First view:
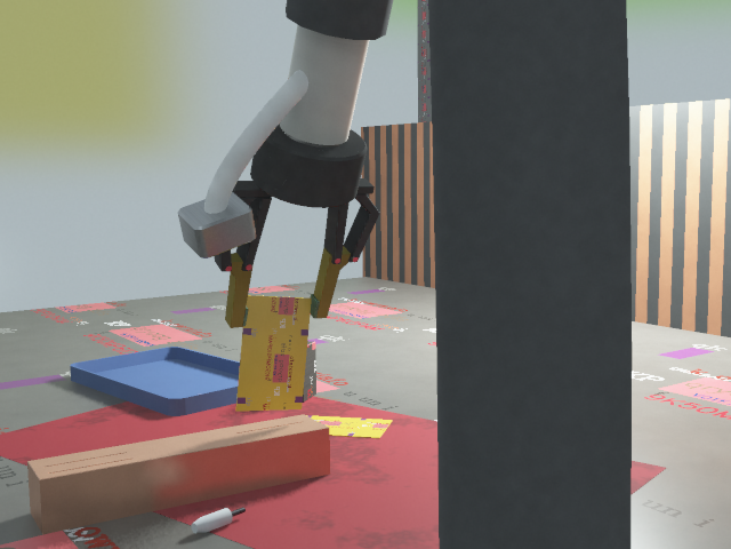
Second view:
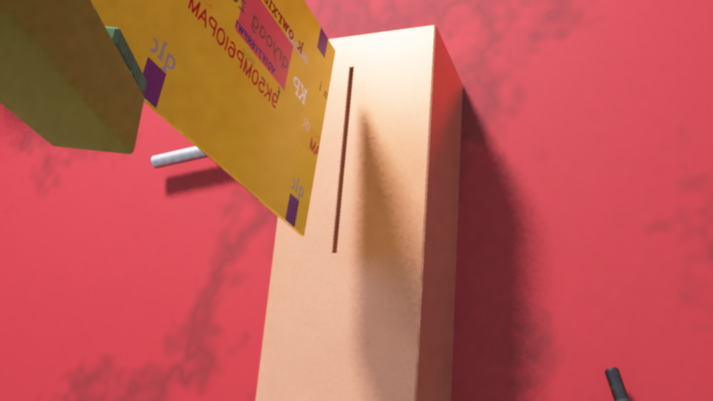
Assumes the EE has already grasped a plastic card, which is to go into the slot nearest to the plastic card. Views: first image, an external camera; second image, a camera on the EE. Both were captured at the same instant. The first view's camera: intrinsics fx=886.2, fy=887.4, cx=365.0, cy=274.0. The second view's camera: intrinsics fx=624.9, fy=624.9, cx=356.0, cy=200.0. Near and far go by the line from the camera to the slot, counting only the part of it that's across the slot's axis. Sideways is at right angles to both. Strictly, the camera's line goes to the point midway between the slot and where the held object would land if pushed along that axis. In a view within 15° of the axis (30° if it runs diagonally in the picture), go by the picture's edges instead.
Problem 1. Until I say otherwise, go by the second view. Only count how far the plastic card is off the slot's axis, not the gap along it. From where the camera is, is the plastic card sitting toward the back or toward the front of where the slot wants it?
back

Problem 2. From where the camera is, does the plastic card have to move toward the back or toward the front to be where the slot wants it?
front

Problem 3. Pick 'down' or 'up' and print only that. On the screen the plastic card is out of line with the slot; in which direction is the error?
down

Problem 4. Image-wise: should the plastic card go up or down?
Up

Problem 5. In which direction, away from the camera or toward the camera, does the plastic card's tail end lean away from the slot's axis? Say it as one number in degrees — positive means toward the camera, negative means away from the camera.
-5

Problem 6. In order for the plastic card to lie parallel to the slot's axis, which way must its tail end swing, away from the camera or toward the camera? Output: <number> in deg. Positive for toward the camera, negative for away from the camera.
5
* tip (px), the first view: (269, 410)
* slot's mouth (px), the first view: (270, 427)
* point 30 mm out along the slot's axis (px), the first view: (269, 388)
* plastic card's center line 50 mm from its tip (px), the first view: (275, 344)
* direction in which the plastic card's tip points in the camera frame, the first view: [-0.09, 0.99, 0.05]
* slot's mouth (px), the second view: (343, 155)
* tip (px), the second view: (319, 137)
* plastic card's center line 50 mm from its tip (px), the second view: (213, 5)
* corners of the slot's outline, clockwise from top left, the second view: (349, 70), (353, 70), (336, 249), (332, 249)
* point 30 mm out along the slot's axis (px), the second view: (294, 109)
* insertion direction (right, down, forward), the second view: [0.36, 0.30, 0.89]
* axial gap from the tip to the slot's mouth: 13.0 mm
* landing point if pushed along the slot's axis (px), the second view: (339, 155)
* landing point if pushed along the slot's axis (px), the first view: (269, 426)

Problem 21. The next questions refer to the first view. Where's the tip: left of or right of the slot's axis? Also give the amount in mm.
left, 0.5 mm
